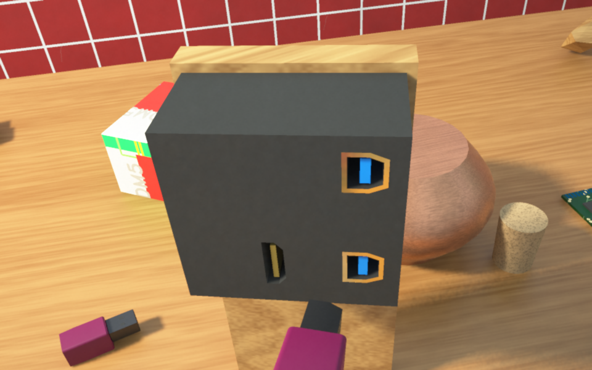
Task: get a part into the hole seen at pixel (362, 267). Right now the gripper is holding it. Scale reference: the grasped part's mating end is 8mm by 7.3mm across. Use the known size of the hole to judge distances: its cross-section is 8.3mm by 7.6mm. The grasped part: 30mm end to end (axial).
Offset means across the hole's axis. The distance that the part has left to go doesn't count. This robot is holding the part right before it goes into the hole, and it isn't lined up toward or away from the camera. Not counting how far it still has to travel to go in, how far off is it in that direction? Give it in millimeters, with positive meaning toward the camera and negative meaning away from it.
+1 mm

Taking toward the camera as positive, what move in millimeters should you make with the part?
-1 mm

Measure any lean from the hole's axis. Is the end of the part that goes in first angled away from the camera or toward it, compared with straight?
away

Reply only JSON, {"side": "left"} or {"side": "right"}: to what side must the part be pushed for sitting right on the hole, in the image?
{"side": "right"}

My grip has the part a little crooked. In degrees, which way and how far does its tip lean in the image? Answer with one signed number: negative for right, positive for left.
-5°

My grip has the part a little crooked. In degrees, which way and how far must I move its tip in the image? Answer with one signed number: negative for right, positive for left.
5°
